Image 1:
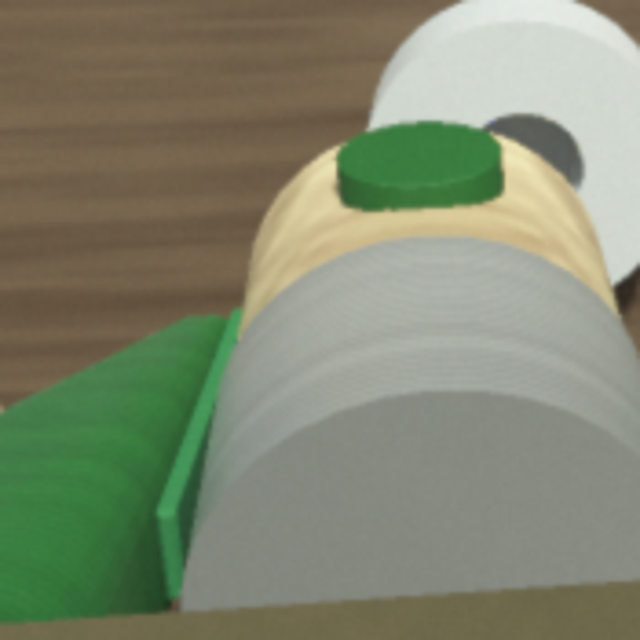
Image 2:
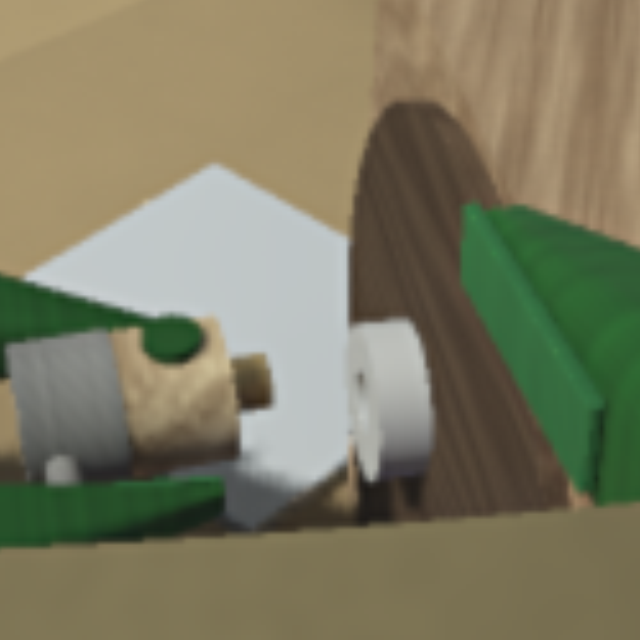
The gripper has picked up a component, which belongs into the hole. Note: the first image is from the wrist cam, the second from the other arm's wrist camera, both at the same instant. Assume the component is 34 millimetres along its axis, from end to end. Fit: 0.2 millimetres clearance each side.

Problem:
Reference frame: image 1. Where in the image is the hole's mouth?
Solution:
(522,172)

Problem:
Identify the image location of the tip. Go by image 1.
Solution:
(428,239)

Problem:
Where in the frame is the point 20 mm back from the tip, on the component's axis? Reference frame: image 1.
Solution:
(436,420)

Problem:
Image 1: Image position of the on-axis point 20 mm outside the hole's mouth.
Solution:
(529,304)

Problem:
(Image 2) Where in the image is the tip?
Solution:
(268,379)

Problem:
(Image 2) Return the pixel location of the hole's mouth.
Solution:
(362,402)

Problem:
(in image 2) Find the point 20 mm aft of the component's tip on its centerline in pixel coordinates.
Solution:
(121,404)

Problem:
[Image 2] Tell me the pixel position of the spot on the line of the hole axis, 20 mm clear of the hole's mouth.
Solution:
(214,418)

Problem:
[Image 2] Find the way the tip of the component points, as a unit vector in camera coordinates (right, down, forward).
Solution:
[0.98, -0.15, 0.16]

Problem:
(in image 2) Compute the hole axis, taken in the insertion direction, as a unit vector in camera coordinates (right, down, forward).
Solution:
[0.99, -0.08, 0.14]

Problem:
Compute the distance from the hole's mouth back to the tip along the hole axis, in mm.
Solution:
11.8

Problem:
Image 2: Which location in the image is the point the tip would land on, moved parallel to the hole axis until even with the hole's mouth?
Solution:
(353,370)

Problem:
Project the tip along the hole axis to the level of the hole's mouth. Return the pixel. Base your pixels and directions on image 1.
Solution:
(434,167)

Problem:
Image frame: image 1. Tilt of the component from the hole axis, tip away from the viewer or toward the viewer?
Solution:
toward

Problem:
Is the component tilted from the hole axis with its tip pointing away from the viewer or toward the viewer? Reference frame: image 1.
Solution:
toward

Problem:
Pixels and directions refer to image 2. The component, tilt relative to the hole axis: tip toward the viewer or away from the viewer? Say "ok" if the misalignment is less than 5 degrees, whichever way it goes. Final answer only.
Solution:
ok
